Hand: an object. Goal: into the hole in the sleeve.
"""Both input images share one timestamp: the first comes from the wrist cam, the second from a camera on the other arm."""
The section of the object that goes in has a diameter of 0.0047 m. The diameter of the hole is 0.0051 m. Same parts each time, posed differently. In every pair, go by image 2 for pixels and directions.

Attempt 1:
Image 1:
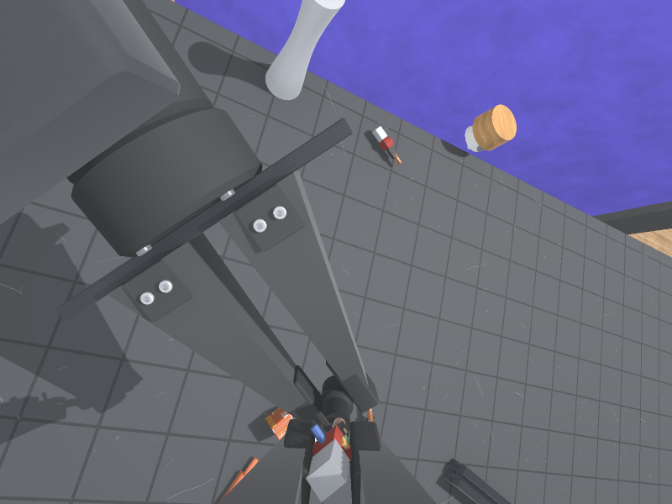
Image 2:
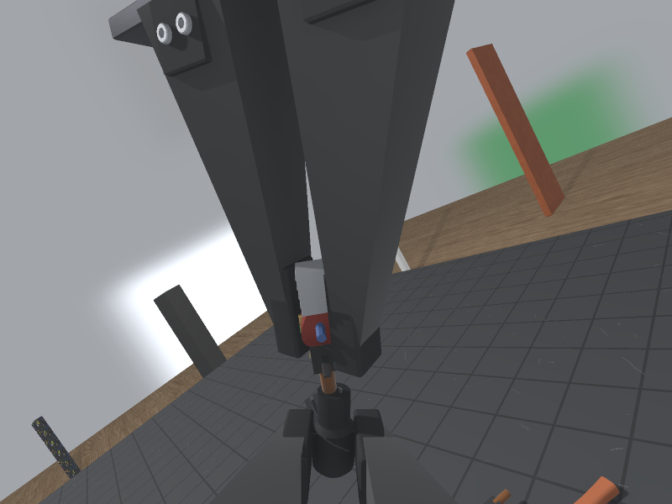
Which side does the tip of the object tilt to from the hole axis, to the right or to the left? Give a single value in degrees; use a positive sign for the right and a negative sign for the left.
7

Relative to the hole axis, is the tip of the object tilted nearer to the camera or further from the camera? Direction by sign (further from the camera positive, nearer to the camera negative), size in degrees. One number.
20

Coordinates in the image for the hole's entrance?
(334, 390)

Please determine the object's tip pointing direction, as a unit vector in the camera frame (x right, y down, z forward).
[0.11, 0.90, 0.42]

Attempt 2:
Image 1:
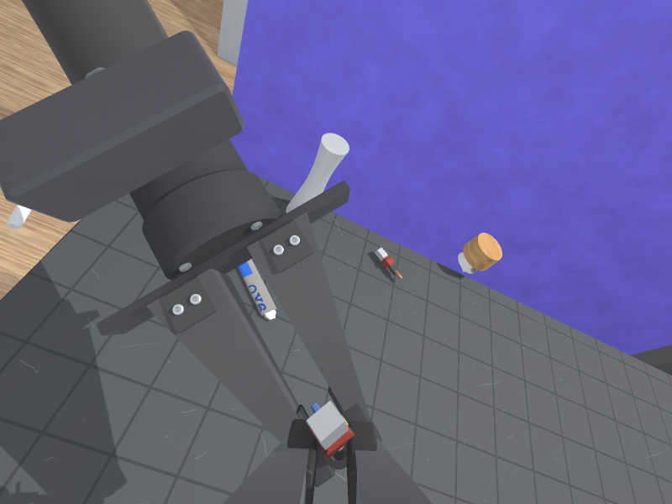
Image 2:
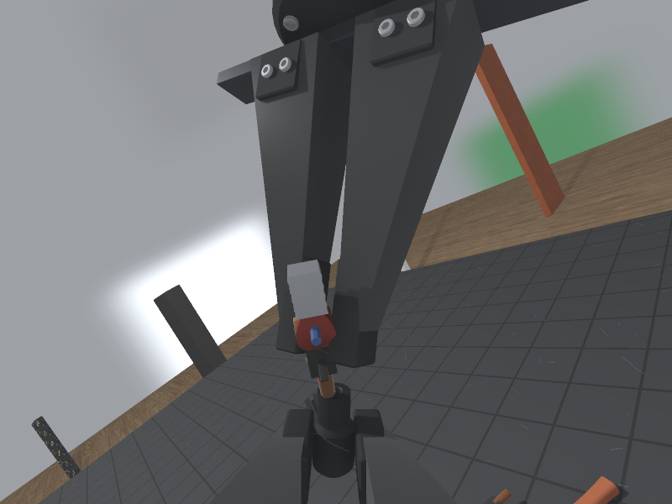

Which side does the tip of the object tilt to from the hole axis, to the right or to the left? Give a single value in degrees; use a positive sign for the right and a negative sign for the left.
9

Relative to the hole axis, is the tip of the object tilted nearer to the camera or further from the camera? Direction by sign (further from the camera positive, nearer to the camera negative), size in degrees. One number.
20

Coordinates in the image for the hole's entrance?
(334, 390)

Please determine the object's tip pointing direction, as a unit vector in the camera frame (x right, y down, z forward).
[0.14, 0.90, 0.42]

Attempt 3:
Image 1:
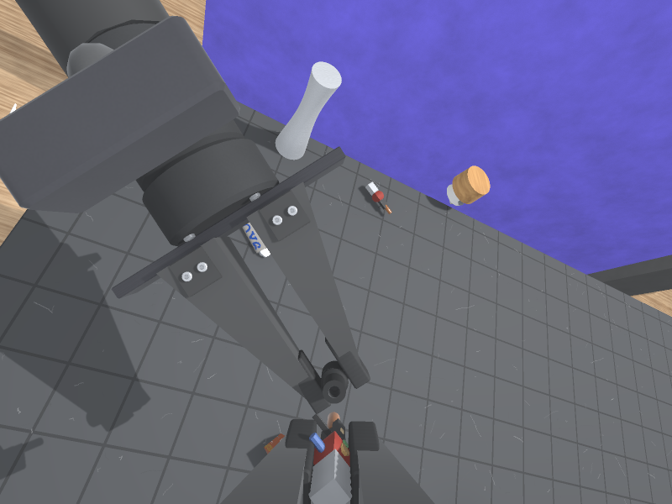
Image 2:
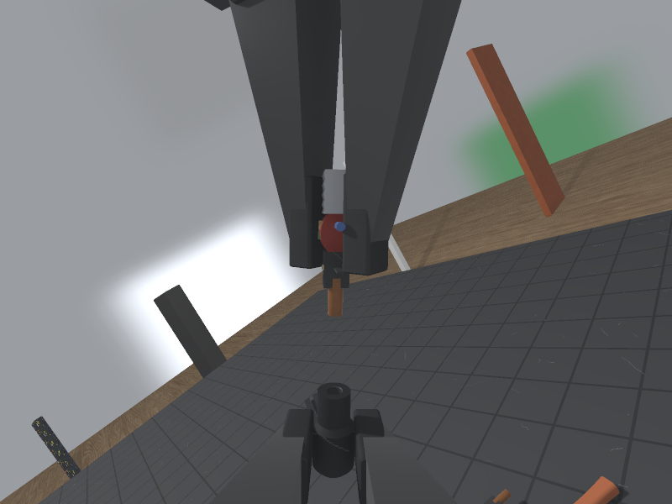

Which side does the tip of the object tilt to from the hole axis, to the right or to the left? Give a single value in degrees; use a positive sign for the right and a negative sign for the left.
0

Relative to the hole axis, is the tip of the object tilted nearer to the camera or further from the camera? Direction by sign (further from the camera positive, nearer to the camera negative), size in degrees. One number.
0

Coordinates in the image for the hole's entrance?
(334, 390)

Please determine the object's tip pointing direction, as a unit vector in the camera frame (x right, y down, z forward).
[-0.02, 0.99, 0.10]

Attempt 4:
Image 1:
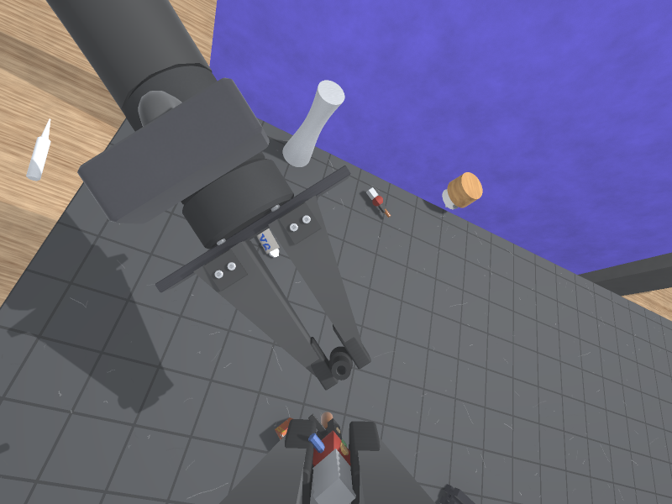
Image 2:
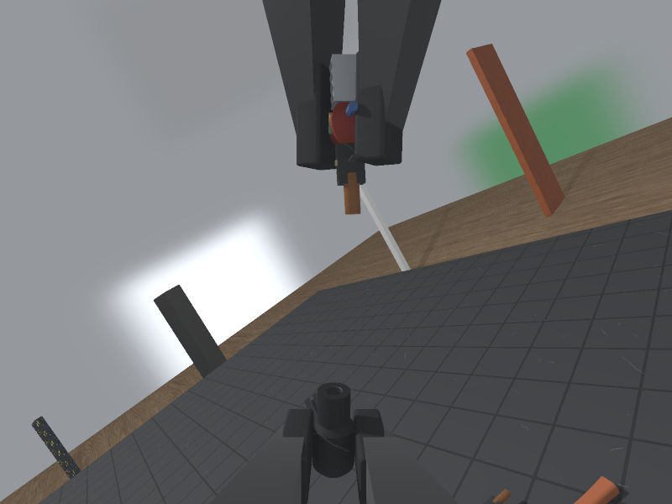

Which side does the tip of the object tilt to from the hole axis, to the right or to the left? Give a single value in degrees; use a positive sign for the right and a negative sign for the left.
4

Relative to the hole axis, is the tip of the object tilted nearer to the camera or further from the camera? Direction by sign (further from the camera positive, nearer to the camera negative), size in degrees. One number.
-2

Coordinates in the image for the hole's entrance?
(334, 390)

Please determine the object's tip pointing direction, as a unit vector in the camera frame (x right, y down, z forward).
[0.06, 1.00, 0.05]

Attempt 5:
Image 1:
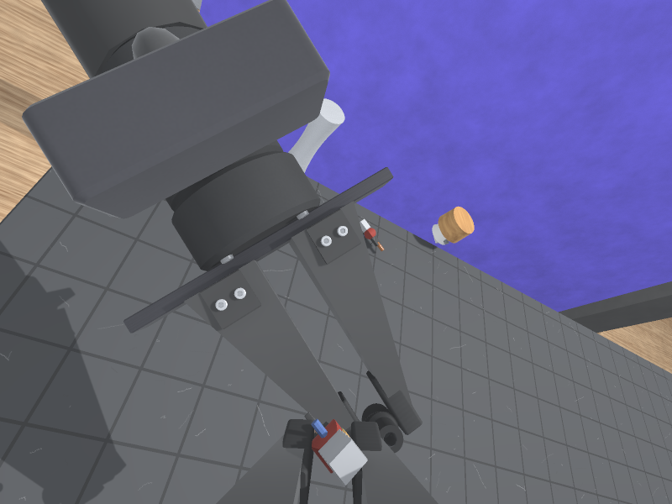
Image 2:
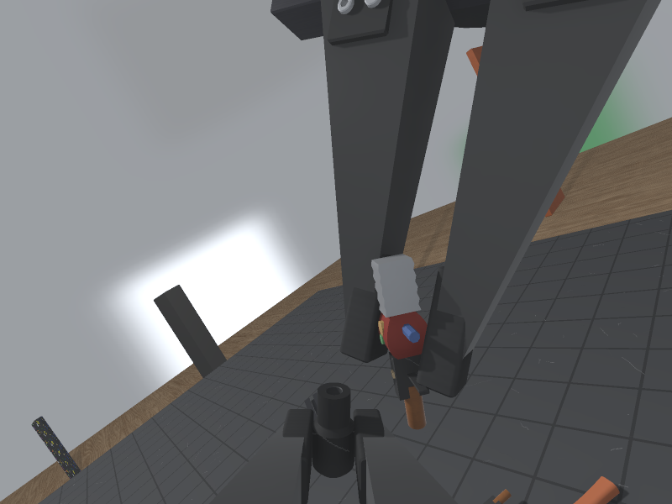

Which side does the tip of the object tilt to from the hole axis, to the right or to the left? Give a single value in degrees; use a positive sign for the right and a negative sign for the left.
10

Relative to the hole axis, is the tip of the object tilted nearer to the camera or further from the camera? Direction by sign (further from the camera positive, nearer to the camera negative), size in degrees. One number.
4

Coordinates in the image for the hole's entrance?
(334, 390)

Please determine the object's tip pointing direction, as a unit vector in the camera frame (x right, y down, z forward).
[0.18, 0.97, 0.14]
